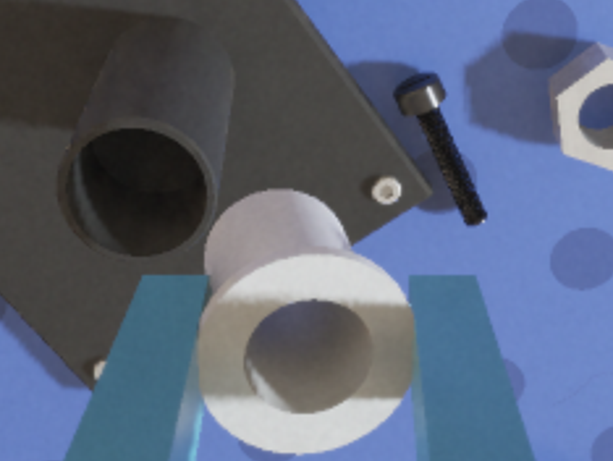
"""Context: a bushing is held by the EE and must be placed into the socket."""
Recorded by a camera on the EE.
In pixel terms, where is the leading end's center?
(276, 256)

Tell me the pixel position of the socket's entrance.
(136, 193)

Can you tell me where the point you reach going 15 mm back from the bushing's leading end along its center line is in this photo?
(296, 318)

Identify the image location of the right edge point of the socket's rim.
(206, 205)

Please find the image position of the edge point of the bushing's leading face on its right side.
(345, 263)

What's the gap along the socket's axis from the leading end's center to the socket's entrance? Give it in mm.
14 mm

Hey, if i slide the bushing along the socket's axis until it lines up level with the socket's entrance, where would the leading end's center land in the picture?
(278, 204)

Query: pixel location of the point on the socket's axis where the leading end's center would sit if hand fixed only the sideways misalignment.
(122, 245)

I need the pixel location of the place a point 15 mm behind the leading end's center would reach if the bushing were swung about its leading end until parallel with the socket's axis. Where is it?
(273, 322)

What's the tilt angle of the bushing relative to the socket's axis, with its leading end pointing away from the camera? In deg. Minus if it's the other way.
3

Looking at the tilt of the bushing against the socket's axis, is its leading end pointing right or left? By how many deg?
8° left

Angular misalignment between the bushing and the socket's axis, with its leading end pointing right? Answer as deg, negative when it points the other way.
-8
